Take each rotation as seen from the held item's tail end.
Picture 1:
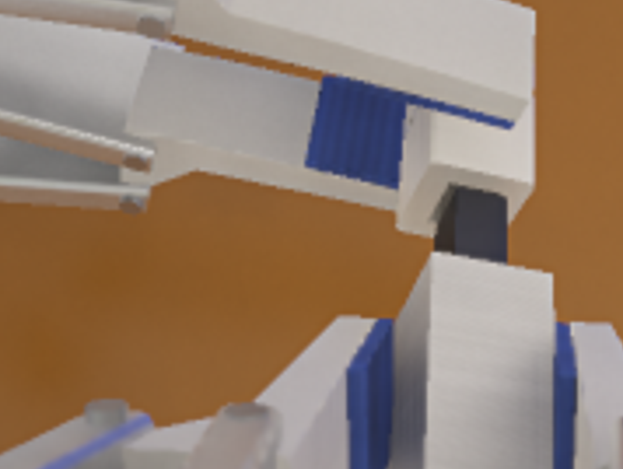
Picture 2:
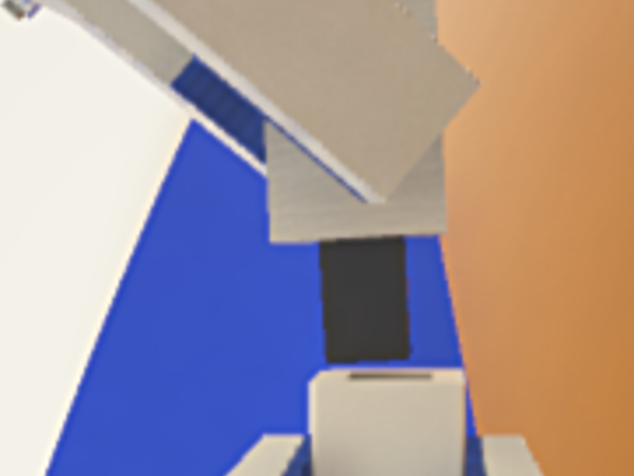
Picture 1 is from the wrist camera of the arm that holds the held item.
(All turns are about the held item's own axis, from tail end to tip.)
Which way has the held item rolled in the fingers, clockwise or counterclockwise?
Clockwise
